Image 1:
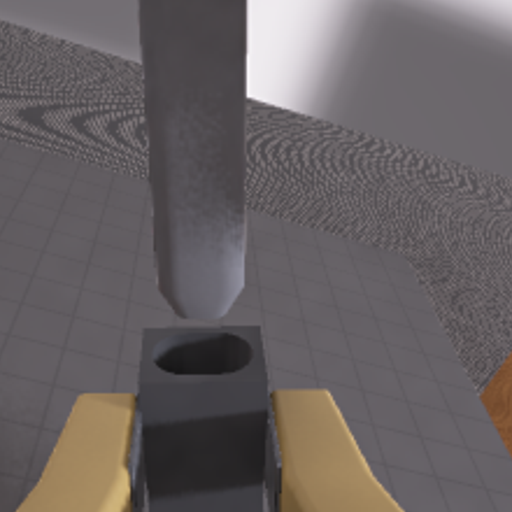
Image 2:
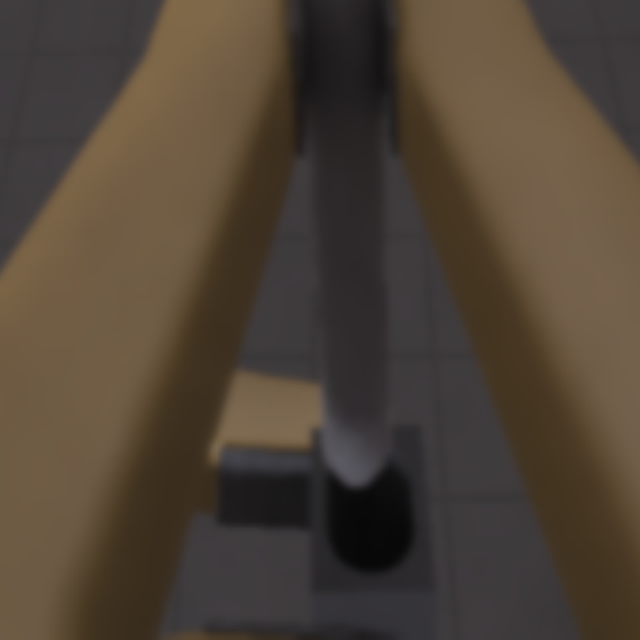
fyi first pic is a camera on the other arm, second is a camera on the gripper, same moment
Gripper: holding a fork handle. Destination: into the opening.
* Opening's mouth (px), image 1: [202, 352]
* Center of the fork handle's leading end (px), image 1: [201, 310]
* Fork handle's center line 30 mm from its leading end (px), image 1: [194, 64]
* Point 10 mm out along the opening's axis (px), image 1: [200, 288]
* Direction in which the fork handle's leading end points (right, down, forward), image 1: [0.03, 0.86, 0.51]
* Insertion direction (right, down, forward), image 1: [0.03, 0.85, 0.52]
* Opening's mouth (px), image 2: [369, 503]
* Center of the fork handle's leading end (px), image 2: [356, 452]
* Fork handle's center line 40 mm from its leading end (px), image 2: [346, 131]
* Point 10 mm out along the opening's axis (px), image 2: [367, 435]
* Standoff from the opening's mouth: 7.5 mm
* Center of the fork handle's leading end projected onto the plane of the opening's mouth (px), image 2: [358, 503]
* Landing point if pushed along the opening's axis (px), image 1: [202, 358]
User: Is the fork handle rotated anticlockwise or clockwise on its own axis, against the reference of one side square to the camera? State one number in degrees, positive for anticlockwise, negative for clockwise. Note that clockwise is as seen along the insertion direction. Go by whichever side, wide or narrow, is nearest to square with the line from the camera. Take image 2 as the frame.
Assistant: +0.3
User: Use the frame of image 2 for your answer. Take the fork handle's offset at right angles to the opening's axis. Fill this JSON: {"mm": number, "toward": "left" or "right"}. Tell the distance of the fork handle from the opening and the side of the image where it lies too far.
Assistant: {"mm": 1.1, "toward": "left"}
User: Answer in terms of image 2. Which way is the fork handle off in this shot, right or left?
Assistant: It's off to the left.
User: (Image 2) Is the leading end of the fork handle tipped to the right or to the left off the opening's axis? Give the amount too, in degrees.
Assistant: Left, 0.4 degrees
